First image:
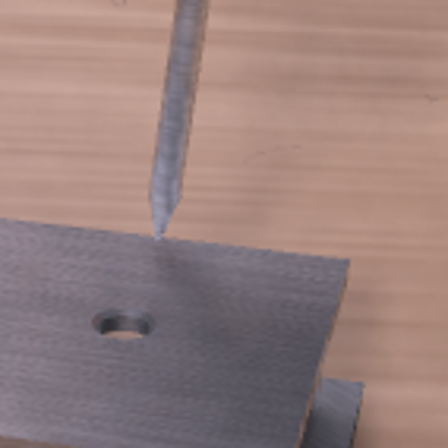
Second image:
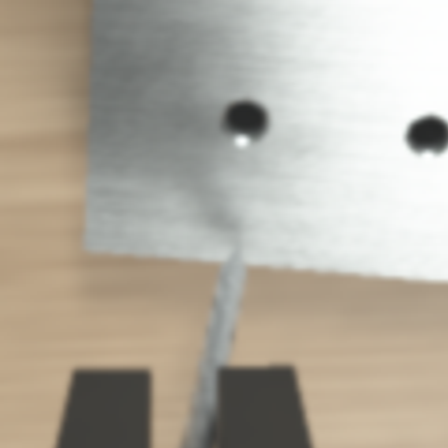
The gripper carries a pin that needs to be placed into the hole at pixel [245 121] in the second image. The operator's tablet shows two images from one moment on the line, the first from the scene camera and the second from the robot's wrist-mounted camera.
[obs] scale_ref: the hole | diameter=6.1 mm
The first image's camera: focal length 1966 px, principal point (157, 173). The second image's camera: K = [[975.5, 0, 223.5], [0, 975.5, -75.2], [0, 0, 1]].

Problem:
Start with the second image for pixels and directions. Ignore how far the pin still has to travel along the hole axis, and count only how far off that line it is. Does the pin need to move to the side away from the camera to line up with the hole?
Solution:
No
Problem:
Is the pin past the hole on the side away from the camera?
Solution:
Yes
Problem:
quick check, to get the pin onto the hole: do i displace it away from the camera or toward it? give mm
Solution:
toward the camera, 20 mm
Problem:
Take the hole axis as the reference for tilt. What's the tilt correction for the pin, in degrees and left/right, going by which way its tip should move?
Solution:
5.9° left
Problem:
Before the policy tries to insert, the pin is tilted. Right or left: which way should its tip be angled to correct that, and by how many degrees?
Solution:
Left, 5.9 degrees
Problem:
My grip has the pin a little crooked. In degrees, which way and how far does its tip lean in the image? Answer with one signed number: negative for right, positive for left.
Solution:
-5.9°
